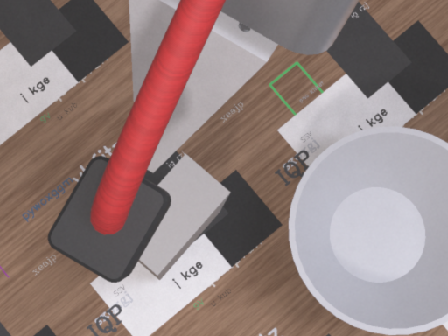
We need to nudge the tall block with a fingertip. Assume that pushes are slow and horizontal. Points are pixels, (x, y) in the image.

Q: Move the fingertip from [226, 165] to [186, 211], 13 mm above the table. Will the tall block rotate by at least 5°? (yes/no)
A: no
